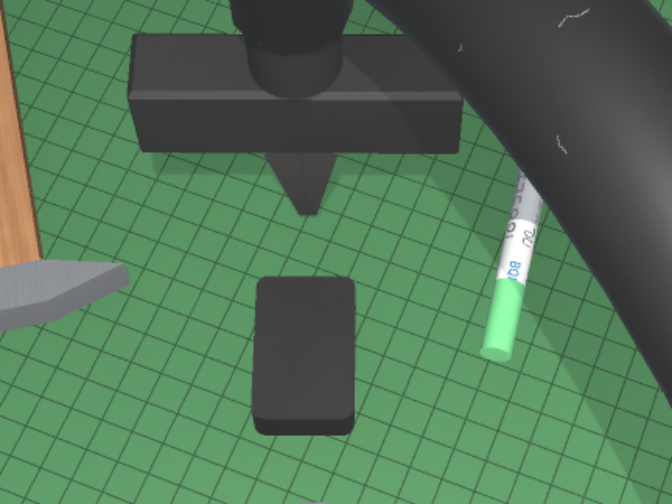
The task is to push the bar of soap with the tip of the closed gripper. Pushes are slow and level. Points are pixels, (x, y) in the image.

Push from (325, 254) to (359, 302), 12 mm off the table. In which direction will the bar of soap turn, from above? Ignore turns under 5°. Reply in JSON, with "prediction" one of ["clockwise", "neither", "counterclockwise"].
{"prediction": "clockwise"}
